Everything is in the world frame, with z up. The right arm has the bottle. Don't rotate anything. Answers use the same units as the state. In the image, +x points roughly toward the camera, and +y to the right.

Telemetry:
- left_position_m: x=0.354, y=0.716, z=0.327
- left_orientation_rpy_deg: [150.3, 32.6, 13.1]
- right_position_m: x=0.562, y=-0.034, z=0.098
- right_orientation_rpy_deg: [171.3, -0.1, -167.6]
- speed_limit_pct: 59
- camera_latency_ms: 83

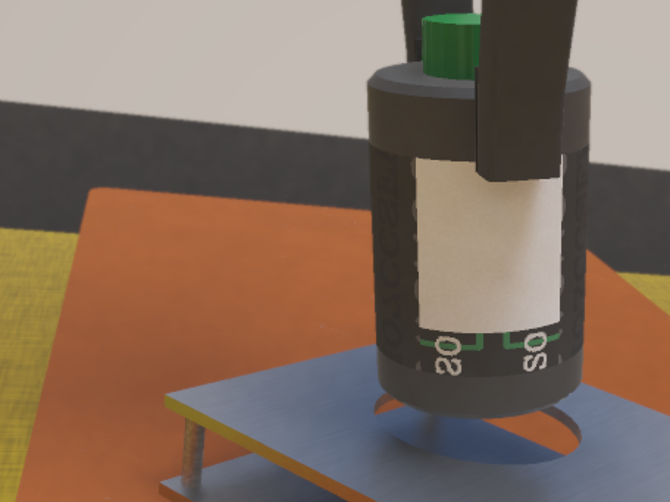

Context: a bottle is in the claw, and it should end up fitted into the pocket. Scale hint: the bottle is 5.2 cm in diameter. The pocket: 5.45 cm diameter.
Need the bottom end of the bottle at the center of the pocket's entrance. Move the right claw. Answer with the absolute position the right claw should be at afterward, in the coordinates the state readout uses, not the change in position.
x=0.559, y=-0.033, z=0.086
